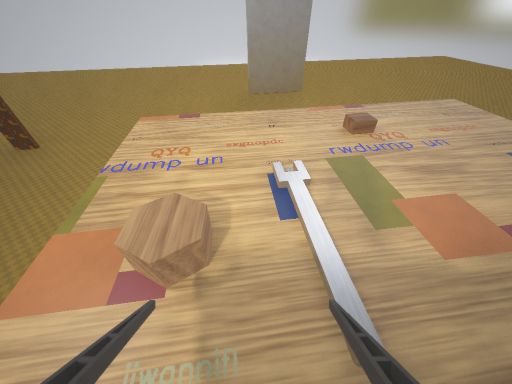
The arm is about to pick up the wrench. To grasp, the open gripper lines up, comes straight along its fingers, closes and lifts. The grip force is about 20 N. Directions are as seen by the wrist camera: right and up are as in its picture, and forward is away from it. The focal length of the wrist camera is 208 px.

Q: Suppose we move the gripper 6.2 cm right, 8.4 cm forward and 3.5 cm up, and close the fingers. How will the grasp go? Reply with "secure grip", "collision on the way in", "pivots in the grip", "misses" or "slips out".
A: secure grip

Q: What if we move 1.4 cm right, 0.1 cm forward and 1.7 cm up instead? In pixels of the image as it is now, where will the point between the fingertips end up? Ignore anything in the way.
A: [265, 274]
